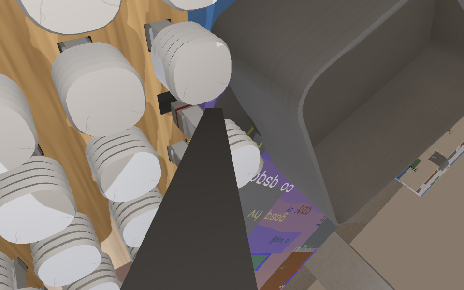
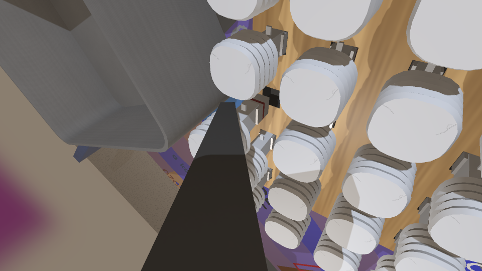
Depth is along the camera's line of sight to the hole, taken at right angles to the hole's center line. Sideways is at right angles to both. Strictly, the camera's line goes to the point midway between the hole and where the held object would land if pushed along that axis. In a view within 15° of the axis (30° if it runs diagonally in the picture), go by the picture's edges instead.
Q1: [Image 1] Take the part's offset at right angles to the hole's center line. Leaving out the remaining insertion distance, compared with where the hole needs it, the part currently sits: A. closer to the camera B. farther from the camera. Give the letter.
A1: B

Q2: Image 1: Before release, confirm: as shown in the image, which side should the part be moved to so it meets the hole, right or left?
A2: Left

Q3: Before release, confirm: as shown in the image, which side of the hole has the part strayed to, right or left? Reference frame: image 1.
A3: Right

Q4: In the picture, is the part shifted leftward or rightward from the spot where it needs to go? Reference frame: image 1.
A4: It's shifted rightward.
